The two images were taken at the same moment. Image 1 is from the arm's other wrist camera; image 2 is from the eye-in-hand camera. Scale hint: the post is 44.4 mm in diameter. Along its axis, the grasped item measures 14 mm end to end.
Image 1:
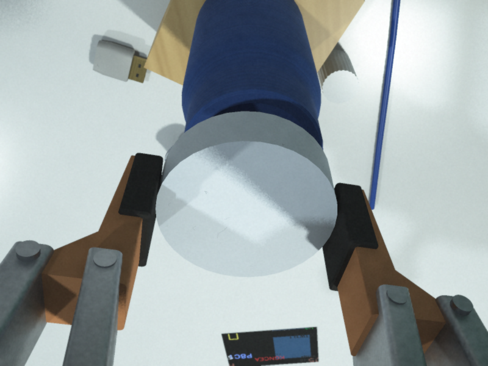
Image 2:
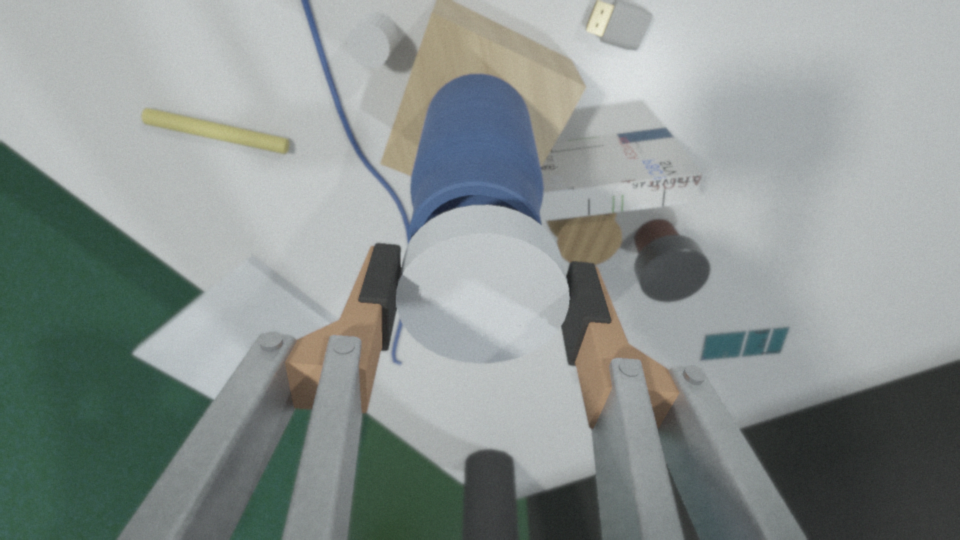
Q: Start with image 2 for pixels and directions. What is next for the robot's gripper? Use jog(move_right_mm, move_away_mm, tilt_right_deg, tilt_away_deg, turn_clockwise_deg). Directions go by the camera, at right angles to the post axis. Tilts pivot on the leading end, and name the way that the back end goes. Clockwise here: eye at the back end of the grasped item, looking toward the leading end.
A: jog(-2.0, -0.3, 0, 1, 0)
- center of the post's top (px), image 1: [252, 154]
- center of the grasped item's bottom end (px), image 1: [246, 183]
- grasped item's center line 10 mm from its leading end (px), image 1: [246, 206]
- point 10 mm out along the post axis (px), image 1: [253, 173]
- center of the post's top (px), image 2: [476, 243]
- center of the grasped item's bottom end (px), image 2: [482, 274]
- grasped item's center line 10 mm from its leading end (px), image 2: [482, 295]
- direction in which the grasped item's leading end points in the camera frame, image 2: [0.00, -0.61, 0.79]
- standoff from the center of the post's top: 15.5 mm
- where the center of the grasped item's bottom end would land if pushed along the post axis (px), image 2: [482, 244]
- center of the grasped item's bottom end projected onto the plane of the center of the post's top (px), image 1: [246, 153]

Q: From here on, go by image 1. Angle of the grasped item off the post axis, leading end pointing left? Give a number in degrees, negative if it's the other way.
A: 0

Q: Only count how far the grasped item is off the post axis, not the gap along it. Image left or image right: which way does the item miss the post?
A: Image left

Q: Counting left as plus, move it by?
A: -2.0 mm
